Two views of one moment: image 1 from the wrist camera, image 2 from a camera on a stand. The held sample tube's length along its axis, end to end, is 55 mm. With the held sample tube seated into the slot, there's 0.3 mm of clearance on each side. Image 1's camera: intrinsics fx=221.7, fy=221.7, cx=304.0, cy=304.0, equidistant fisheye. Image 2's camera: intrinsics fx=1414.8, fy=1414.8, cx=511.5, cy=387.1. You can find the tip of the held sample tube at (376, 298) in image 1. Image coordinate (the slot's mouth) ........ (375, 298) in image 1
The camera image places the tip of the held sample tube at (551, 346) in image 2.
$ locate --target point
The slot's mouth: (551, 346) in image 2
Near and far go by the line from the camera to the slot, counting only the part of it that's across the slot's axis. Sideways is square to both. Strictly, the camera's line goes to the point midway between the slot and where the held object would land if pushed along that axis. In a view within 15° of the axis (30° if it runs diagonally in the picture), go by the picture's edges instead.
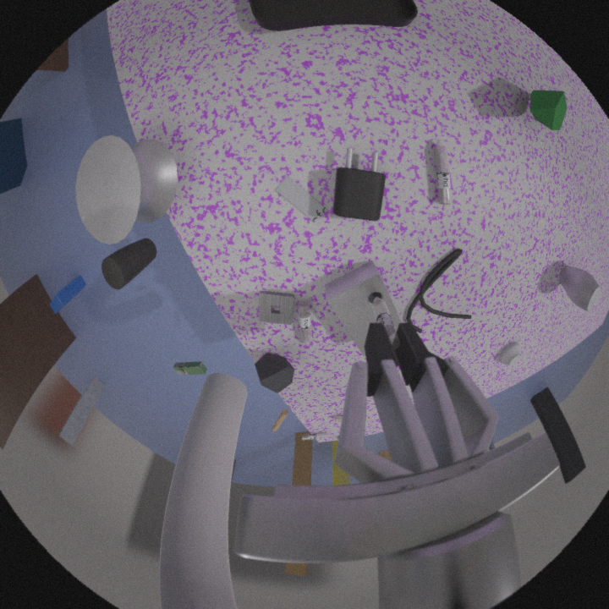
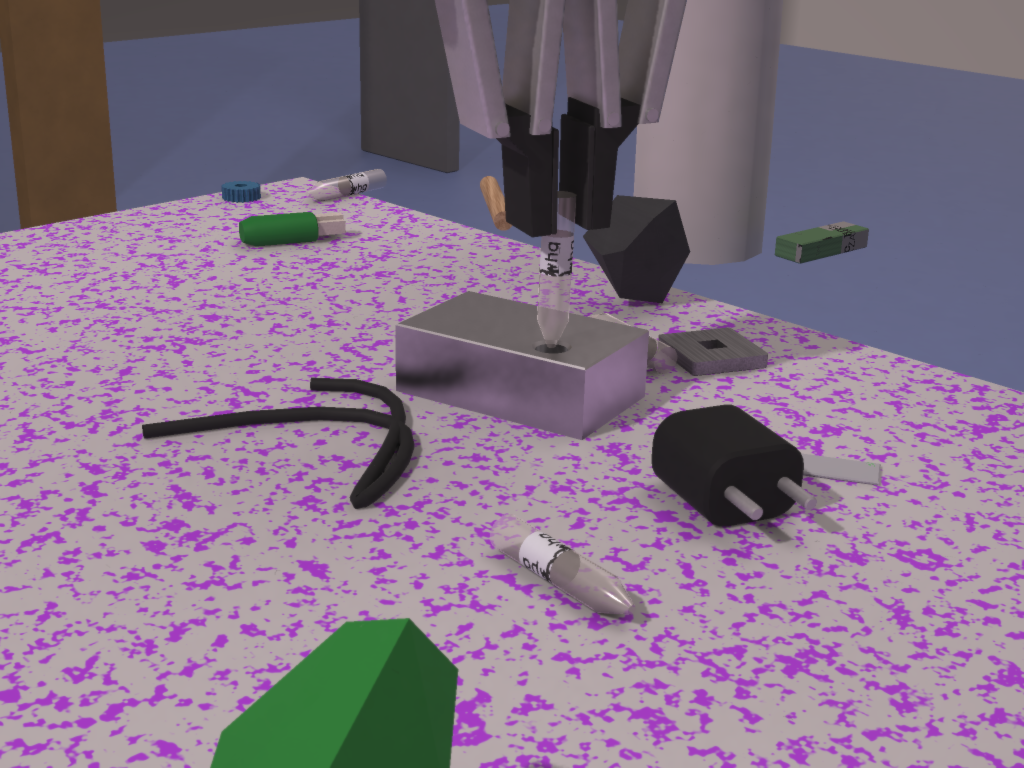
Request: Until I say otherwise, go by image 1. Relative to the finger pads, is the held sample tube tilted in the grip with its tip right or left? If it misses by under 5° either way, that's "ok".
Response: ok
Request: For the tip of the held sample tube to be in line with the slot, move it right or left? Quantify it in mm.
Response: Left, 0.9 mm
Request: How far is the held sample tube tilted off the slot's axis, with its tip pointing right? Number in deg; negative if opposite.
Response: 2
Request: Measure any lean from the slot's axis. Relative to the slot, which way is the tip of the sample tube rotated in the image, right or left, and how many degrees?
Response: Right, 2 degrees
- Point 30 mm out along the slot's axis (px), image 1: (384, 320)
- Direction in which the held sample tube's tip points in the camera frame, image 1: [0.08, -0.56, 0.82]
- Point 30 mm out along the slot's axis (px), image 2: (554, 266)
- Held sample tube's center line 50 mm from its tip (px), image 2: (559, 209)
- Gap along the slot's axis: 0.2 mm
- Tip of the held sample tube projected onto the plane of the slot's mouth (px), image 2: (551, 347)
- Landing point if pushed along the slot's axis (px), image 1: (376, 298)
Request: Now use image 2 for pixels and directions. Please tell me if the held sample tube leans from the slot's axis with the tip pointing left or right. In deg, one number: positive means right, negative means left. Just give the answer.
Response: -1
